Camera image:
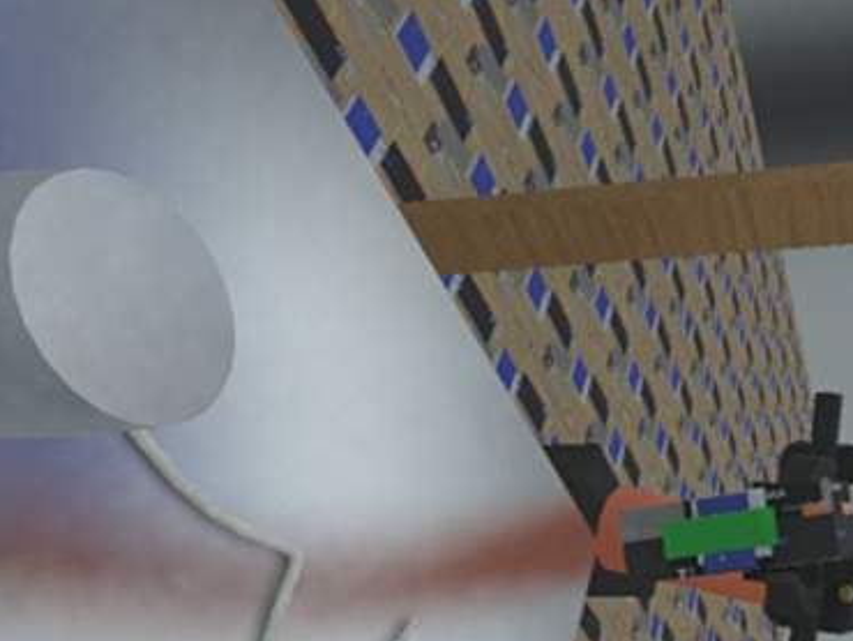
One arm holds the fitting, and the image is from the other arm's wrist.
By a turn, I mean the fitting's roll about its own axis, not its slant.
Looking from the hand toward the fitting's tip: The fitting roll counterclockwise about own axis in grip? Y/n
No
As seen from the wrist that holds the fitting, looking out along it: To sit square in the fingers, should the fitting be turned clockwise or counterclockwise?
Counterclockwise
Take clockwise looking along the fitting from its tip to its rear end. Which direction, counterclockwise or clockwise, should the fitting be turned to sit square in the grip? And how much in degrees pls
Clockwise, 13.5°
